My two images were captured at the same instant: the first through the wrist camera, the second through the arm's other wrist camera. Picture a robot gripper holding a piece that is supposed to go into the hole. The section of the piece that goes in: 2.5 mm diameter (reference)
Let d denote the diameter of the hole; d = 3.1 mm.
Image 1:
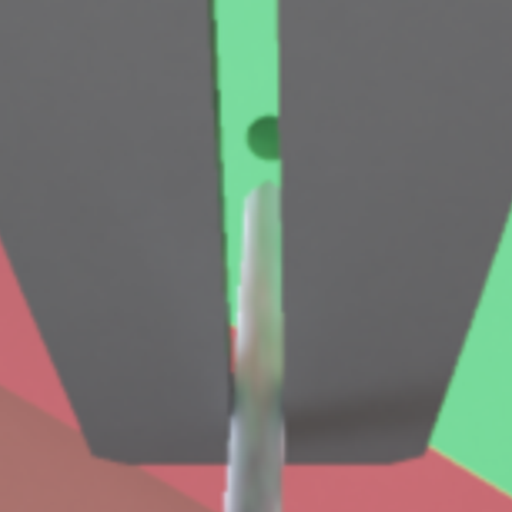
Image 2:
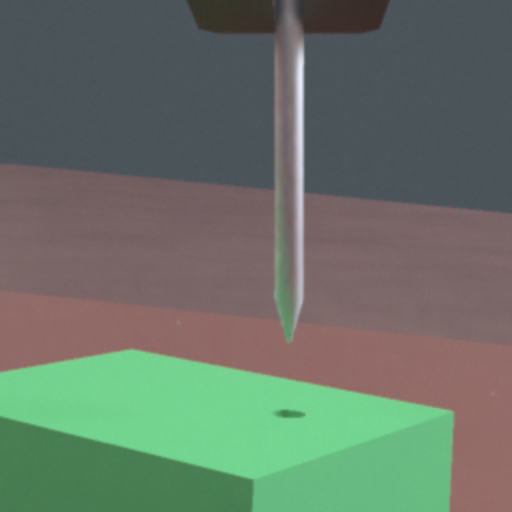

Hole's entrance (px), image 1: x=270, y=138
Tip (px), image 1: x=268, y=181
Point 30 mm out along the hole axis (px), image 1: x=228, y=352
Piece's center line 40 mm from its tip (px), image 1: x=254, y=507
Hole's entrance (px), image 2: x=288, y=413
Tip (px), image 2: x=288, y=341
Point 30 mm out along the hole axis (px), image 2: x=307, y=71
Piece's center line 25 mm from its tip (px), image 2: x=289, y=58
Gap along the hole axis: 0.62 cm
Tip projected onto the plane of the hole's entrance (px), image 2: x=284, y=412
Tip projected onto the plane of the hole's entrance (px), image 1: x=275, y=144
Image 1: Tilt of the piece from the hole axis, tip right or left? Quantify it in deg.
Left, 3°
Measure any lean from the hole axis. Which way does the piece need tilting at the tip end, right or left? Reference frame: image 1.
Right
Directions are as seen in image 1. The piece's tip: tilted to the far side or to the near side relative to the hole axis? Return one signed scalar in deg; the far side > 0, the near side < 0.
1
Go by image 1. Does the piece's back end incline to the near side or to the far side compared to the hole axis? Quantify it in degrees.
Near side, 1°
